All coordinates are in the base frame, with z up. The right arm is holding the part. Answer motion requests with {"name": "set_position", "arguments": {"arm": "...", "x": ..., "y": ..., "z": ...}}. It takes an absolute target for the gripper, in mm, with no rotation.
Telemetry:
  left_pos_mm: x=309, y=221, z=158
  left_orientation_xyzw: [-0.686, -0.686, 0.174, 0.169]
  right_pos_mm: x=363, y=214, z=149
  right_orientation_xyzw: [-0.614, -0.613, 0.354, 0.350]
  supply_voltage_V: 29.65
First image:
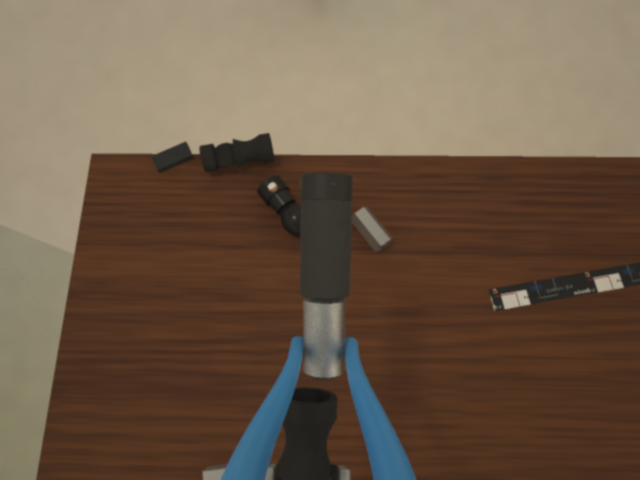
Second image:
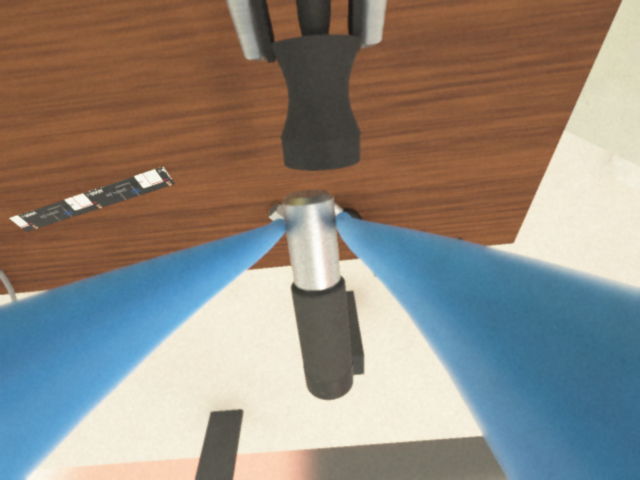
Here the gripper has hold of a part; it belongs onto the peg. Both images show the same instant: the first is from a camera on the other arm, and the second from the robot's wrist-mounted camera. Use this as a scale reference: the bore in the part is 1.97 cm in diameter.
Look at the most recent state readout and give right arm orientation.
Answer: [-0.614, -0.613, 0.354, 0.350]
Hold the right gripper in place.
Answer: {"name": "set_position", "arguments": {"arm": "right", "x": 363, "y": 214, "z": 149}}
